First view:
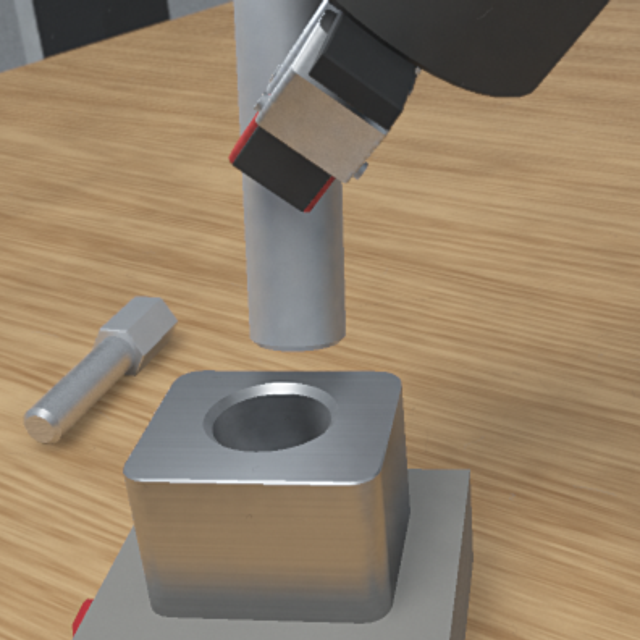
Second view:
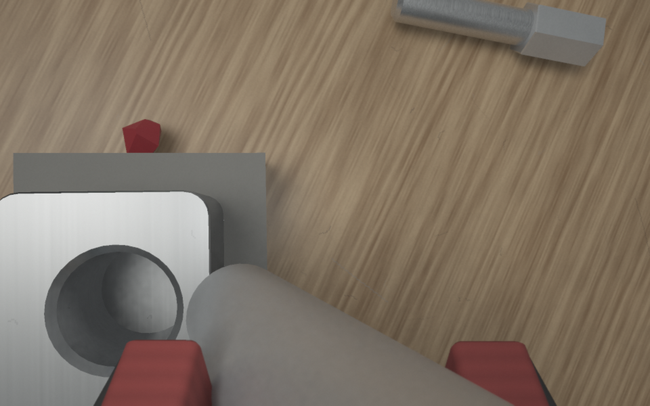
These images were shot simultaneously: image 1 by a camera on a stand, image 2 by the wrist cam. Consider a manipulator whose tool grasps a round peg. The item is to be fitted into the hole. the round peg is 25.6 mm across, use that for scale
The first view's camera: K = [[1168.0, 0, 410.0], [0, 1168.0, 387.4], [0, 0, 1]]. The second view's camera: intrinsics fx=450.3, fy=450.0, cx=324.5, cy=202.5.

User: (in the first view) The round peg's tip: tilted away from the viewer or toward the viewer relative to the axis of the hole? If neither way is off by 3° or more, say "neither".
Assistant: Toward
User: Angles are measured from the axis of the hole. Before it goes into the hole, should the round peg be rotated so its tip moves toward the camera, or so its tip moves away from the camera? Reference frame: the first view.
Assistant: It should be rotated so its tip moves away from the camera.
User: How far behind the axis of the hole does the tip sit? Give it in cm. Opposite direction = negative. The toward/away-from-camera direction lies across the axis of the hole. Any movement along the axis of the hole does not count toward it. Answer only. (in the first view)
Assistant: 2.95
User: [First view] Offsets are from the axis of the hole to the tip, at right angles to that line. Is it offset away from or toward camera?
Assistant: Away
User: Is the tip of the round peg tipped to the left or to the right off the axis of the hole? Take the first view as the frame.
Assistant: Left
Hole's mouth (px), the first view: x=271, y=415
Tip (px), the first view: x=298, y=341
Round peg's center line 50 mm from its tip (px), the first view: x=291, y=151
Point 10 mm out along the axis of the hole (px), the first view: x=266, y=380
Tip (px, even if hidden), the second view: x=238, y=313
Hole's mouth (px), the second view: x=115, y=310
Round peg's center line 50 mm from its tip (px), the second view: x=301, y=389
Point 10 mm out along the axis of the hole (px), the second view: x=101, y=320
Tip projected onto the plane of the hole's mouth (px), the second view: x=239, y=309
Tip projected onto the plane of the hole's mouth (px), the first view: x=300, y=357
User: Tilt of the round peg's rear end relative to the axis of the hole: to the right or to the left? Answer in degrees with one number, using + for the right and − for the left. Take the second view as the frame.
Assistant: 14
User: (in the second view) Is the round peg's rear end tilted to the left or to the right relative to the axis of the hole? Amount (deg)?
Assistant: Right, 14°
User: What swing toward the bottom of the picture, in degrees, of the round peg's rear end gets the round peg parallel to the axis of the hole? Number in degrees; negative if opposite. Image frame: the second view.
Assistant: -1
